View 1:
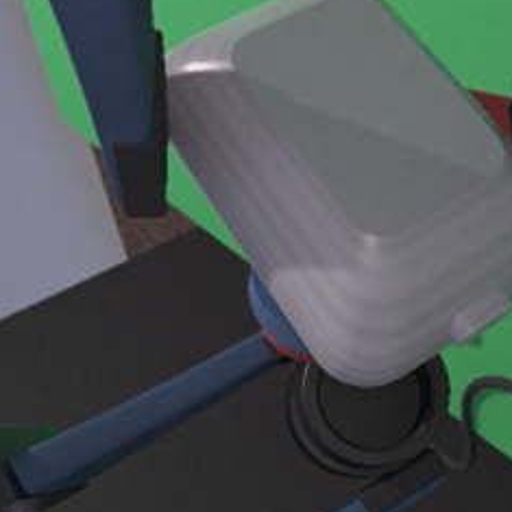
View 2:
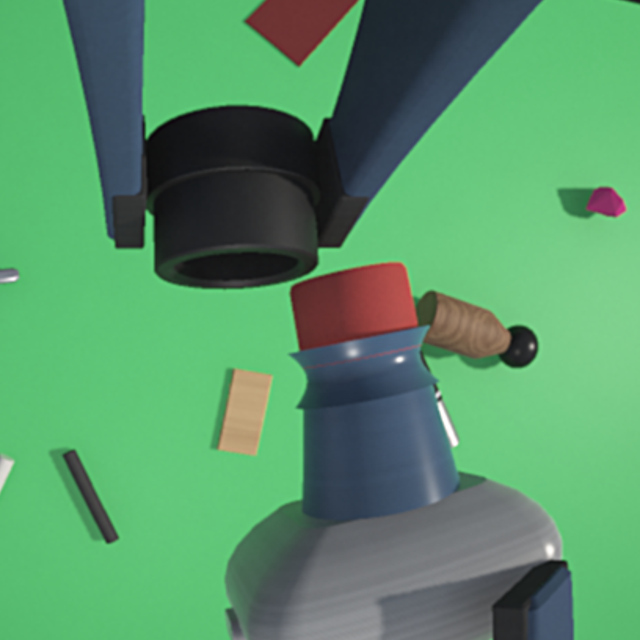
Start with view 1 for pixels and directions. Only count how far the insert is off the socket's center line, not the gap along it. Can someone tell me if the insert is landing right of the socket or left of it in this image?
It's landing left of it.

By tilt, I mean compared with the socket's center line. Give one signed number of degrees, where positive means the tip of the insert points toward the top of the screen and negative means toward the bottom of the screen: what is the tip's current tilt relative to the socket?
-9

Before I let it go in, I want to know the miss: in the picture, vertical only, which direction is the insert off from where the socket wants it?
Up
